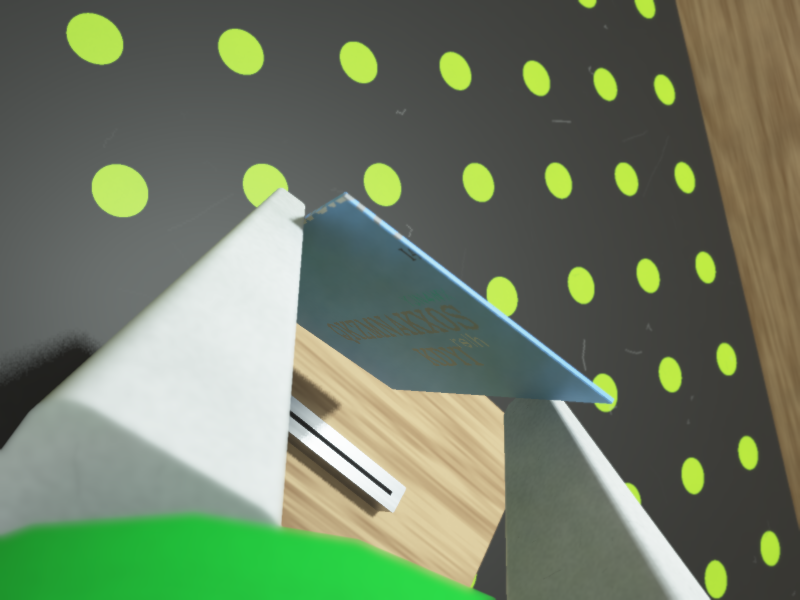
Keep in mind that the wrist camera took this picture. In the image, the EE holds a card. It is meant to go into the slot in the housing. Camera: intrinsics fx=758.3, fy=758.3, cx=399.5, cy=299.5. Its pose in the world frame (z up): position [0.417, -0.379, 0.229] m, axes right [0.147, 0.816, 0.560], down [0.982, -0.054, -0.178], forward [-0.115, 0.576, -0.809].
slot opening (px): (318, 435)
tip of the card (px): (310, 330)
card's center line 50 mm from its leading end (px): (390, 319)
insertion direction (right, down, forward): [-0.56, 0.18, 0.81]
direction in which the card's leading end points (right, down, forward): [-0.41, 0.08, 0.91]
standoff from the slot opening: 8.6 mm
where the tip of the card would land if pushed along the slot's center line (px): (294, 335)
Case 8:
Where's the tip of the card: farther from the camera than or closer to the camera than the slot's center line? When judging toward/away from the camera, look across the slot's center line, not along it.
closer
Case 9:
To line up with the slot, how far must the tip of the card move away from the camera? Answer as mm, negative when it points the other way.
1.6
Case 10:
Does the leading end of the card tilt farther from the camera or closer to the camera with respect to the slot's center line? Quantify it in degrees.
farther, 10.7°
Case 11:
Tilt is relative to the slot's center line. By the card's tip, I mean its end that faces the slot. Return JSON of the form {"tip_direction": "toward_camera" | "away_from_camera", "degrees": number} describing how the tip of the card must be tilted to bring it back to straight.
{"tip_direction": "toward_camera", "degrees": 10.7}
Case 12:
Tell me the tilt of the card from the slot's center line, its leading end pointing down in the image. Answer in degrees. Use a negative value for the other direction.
-4.5
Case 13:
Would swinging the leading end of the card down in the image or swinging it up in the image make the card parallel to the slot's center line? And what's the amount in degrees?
down, 4.5°
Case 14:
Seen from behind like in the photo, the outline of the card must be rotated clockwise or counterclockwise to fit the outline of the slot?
clockwise
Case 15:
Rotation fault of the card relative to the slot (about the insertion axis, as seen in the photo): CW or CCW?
CCW
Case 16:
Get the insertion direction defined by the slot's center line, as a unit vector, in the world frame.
[0.00, 0.00, -1.00]
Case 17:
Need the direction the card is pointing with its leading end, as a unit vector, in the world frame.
[-0.09, 0.18, -0.98]
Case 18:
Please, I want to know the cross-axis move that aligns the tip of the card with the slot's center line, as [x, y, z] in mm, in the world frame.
[26.3, 2.9, 0.0]
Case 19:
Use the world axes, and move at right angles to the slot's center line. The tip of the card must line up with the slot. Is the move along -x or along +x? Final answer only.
+x
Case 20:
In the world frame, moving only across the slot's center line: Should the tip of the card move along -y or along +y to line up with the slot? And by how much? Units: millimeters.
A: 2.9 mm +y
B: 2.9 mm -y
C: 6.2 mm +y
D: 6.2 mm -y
A
